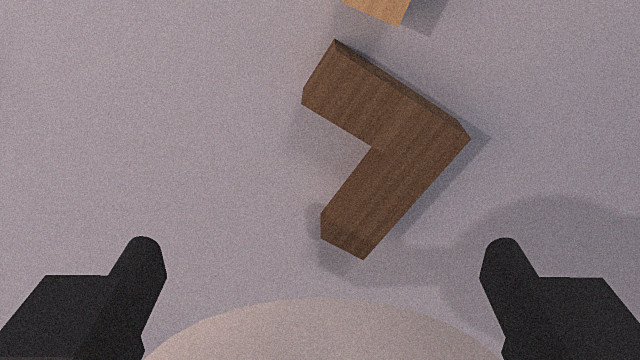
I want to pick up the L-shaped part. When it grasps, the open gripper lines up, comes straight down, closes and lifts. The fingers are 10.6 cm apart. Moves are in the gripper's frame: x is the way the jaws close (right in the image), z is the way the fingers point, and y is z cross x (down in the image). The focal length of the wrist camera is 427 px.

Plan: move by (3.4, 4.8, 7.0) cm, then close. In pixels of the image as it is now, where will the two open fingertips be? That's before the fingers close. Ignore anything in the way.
(287, 243) and (486, 244)

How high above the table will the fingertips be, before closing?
0.5 cm

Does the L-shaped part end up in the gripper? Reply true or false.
false
